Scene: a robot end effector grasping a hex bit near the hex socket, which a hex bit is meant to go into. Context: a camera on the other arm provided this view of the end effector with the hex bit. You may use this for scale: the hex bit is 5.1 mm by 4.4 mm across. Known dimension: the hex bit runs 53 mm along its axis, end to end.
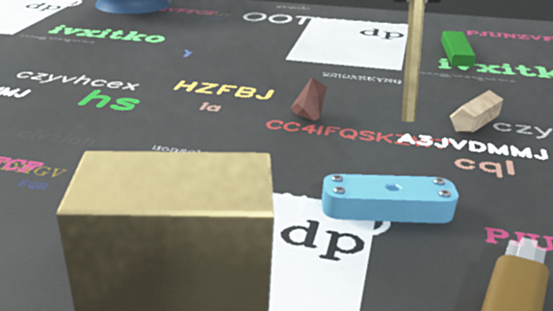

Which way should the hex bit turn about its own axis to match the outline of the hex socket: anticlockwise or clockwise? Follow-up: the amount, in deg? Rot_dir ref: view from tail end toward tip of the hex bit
Unclear from this view: somewhere between 13° clockwise and 20° anticlockwise. A closer look or another angle would help.
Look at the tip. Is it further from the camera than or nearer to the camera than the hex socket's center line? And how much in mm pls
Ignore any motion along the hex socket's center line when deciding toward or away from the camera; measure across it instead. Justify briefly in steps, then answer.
Tip at (408, 121), hex socket at (393, 187)
Gap along the axis ≈ 30.0 mm
Pushed straight in, it lands at (395, 193)
Its miss has a component of 5.7 px nearer to the camera
Scale that way ≈ 1.22 px/mm
Offset = 5.7 / 1.22 = 4.7 mm
Answer: Nearer, 4.7 mm
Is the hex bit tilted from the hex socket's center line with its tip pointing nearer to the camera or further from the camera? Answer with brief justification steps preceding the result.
If it were straight, the hex bit would be seen about 68° from end-on
It's seen about 81° from end-on
Its tail end leans 81 - 68 = 13° further from the camera, so its tip points nearer to the camera
Answer: Nearer
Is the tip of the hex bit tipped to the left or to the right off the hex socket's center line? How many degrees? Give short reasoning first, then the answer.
Tip at (408, 121)
30 mm back along its center line: (414, 33)
If it were straight, that would be at (424, 37)
The difference has a component of 10.4 px to the left
At about 3.04 px/mm, that's 10.4 / 3.04 = 3.4 mm
Its tail end leans asin(3.4 / 30) = 7° that way, so its tip points to the right
Answer: Right, 7°
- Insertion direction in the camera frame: [0.00, 0.81, 0.59]
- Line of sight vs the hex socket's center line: 62°
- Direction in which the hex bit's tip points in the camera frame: [0.04, 0.93, 0.36]
